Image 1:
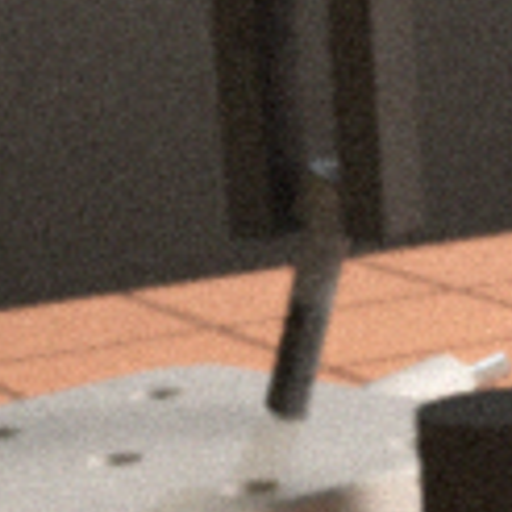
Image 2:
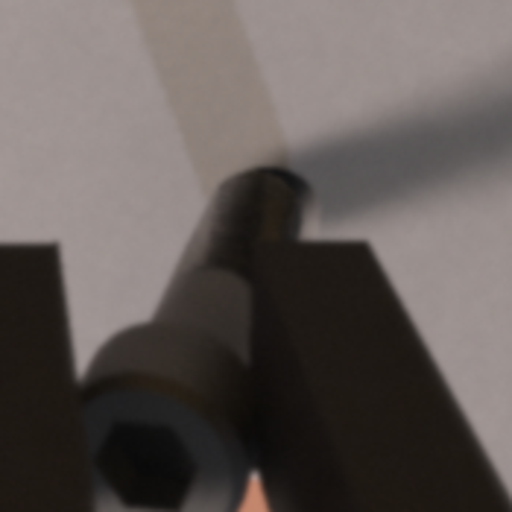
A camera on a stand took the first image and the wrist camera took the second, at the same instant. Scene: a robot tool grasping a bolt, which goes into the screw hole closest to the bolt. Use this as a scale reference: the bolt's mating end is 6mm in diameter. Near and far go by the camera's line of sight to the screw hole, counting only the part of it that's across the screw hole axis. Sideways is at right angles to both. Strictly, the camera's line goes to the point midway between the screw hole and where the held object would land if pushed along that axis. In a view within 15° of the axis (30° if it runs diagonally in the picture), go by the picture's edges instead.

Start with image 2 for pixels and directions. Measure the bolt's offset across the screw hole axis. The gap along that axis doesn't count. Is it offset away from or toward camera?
Toward
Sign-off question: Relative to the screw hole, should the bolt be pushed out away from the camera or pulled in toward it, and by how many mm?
Out away from the camera, 1.0 mm
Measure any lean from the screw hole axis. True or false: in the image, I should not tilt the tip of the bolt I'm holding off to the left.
False
